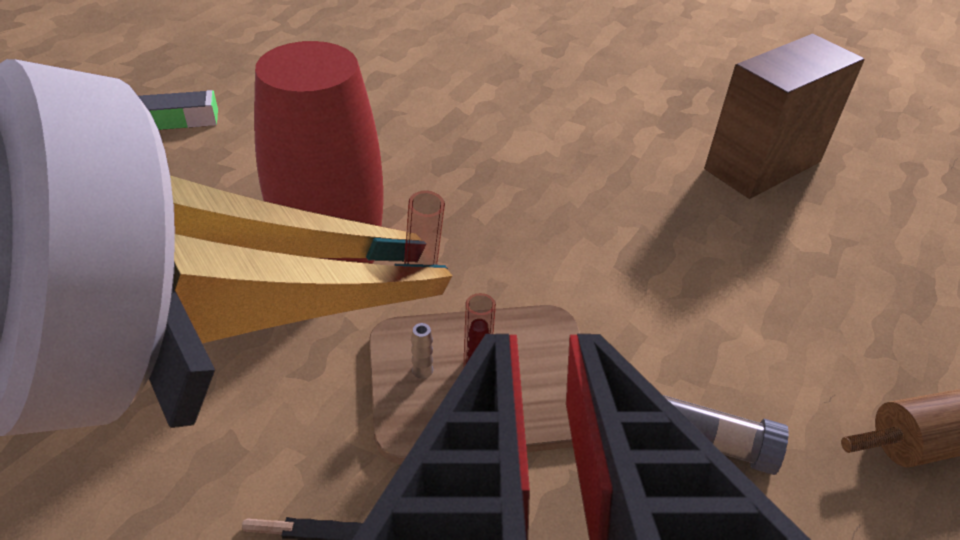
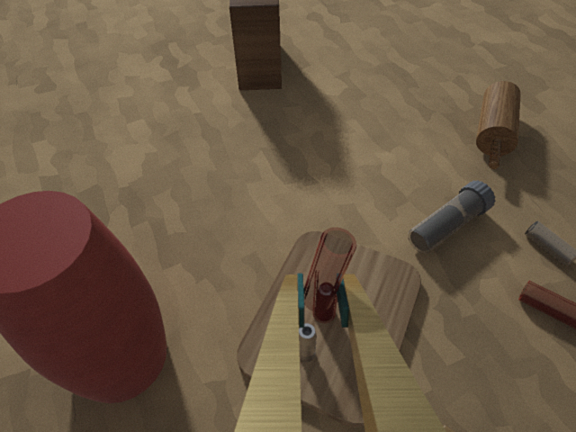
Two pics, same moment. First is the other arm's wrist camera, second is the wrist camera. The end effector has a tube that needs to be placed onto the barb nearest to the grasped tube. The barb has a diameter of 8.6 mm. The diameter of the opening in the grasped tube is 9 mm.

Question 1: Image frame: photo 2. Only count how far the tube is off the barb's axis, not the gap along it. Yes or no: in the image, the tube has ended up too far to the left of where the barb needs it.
No
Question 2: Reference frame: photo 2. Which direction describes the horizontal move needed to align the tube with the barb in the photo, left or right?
Left
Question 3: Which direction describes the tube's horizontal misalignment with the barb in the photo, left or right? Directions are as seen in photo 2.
Right
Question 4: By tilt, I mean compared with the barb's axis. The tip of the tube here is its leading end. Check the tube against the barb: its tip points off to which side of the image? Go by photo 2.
Left
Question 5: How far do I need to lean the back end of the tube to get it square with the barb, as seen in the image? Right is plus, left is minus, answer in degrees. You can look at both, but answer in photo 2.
-8.6°
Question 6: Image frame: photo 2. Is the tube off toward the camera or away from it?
toward
